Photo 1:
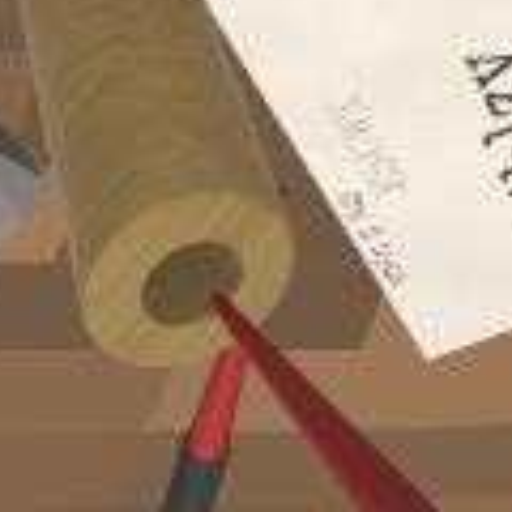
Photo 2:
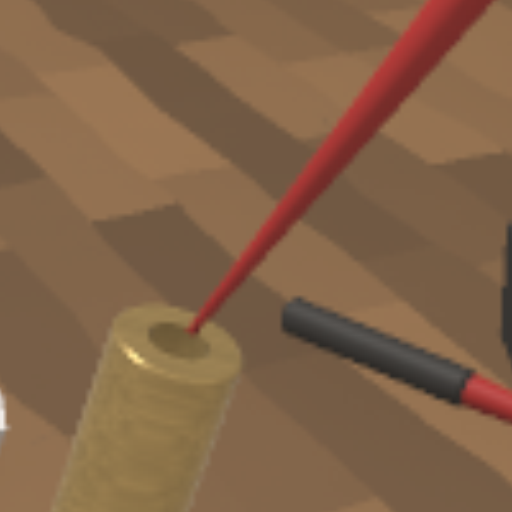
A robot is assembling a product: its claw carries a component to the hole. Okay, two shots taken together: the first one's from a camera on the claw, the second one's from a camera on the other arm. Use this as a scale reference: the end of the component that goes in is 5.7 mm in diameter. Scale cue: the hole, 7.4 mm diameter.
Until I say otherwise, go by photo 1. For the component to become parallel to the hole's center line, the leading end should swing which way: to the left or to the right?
right
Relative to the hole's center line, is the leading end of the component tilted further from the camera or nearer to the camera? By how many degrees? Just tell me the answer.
further, 11°
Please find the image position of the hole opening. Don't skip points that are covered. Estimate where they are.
(193, 284)
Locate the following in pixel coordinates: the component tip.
(216, 300)
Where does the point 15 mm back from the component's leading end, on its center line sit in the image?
(315, 416)
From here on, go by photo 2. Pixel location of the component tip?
(190, 332)
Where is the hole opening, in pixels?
(179, 340)
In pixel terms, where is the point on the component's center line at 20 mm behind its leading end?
(296, 202)
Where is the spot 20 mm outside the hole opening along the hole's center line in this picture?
(233, 188)
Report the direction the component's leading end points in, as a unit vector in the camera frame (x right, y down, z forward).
[-0.57, 0.72, 0.39]
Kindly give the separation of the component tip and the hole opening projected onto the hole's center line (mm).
2.0 mm
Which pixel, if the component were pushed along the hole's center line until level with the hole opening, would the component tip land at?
(185, 347)
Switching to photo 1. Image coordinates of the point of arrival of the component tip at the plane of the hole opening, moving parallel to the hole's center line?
(210, 280)
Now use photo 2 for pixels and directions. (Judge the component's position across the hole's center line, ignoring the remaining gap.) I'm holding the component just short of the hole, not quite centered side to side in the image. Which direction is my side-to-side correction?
Leftward.
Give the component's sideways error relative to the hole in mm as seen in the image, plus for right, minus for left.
+0.9 mm
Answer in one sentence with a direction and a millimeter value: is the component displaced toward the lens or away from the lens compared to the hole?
It is displaced 0.9 mm toward the lens.
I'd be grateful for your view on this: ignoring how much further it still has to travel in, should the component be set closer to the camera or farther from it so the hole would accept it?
farther
